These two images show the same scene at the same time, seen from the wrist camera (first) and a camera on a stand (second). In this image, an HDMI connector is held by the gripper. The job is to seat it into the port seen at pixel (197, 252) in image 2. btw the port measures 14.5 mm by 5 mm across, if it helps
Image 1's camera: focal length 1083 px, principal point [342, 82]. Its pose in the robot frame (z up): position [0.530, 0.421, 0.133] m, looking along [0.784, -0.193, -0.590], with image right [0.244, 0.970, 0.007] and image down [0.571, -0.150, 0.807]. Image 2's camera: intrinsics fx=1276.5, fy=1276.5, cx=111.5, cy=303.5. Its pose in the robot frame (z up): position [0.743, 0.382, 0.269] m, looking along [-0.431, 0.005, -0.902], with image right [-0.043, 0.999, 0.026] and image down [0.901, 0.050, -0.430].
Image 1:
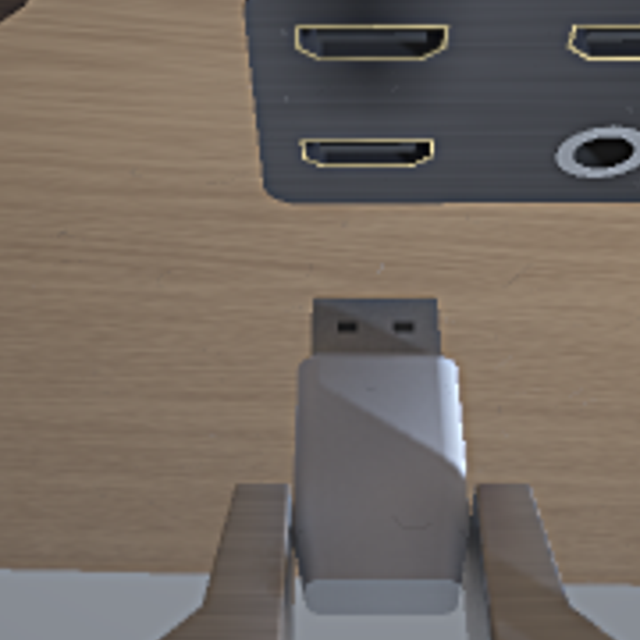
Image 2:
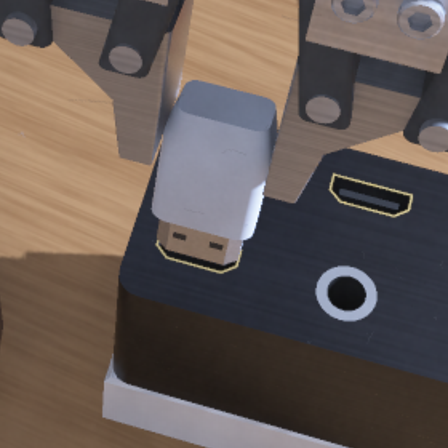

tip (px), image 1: [374, 308]
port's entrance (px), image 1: [367, 154]
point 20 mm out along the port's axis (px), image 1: [371, 314]
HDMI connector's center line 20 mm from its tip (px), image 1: [378, 471]
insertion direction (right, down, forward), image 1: [-0.01, -0.81, 0.59]
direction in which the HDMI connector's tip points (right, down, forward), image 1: [0.00, -0.65, 0.76]
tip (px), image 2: [197, 248]
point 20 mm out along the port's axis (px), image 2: [207, 196]
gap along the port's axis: 16 mm
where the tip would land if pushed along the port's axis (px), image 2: [189, 290]
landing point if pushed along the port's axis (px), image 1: [371, 187]

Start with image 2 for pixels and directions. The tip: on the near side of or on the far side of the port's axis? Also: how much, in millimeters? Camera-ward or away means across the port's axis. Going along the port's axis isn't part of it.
8 mm to the near side

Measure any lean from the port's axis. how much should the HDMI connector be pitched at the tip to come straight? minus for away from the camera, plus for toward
-13°

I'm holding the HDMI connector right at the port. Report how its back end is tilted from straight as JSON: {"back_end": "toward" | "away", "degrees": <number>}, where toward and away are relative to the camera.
{"back_end": "away", "degrees": 13}

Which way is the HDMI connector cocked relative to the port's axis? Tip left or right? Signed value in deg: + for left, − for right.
1

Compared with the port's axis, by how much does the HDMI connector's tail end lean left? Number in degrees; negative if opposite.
-1

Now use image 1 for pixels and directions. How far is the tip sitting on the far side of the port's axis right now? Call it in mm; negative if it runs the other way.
8

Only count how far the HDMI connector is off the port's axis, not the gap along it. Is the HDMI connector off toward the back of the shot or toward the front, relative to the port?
Toward the back

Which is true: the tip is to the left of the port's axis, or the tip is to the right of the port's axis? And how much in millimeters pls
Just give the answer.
0 mm

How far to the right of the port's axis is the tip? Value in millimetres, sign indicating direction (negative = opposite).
0
